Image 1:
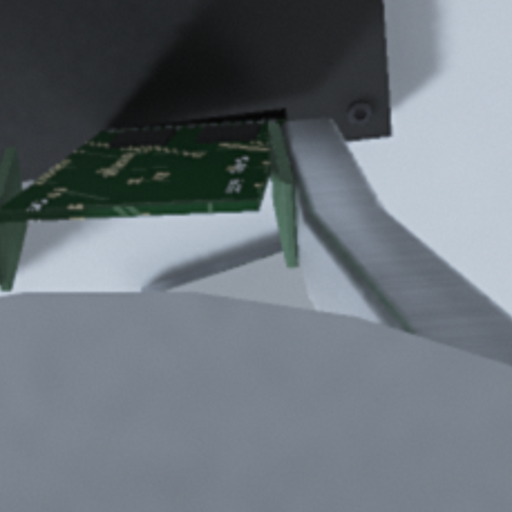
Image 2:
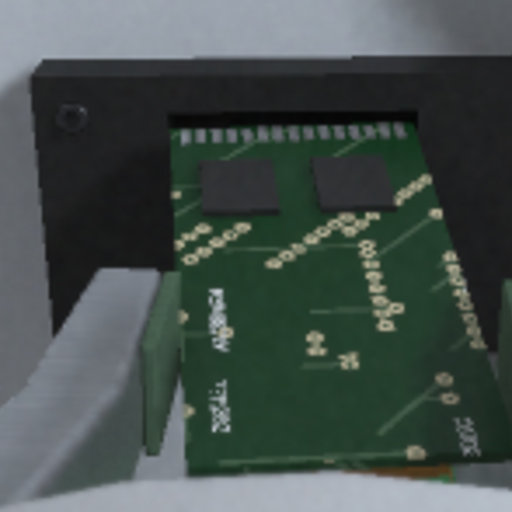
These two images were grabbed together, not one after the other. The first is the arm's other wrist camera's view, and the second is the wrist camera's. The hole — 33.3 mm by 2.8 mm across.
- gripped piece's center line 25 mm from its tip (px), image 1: (172, 153)
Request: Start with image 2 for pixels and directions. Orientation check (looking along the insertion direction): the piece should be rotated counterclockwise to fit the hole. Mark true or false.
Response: True
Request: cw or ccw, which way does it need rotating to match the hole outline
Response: ccw
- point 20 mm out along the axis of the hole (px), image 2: (285, 169)
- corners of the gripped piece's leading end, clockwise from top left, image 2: (169, 128), (412, 122), (411, 132), (170, 139)
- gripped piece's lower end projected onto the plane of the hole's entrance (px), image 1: (192, 124)
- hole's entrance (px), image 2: (292, 121)
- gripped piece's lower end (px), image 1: (192, 129)
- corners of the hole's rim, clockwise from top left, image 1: (99, 131), (286, 107), (287, 122), (101, 145)
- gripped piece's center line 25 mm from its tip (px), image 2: (311, 234)
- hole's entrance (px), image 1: (193, 126)
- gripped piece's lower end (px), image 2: (291, 130)
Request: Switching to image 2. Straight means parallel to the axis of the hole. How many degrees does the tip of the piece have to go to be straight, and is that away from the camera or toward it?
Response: 12°, away from the camera
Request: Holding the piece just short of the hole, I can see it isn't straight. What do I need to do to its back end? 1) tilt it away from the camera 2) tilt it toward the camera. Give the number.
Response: 2
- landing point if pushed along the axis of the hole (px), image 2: (292, 125)
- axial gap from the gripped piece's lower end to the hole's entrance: 2.4 mm
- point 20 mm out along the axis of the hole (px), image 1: (196, 170)
